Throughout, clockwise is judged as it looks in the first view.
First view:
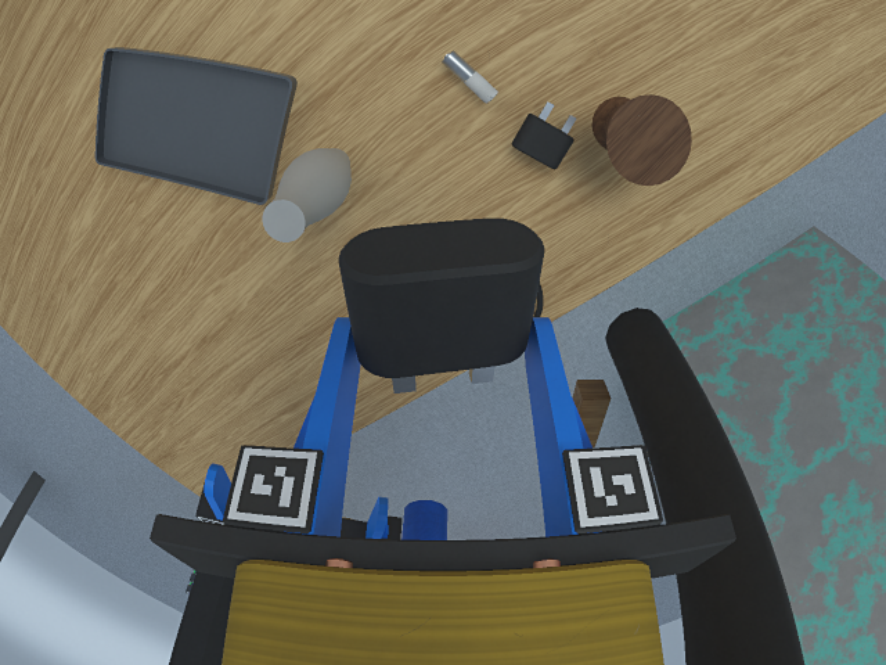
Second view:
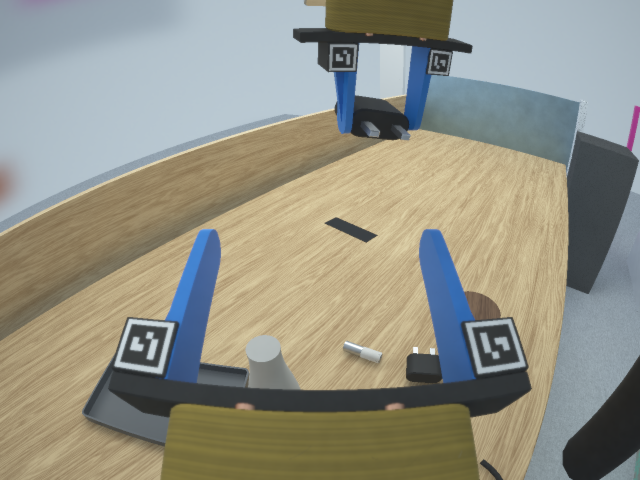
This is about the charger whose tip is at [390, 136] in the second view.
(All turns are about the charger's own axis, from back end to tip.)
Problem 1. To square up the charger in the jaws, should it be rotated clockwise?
Yes
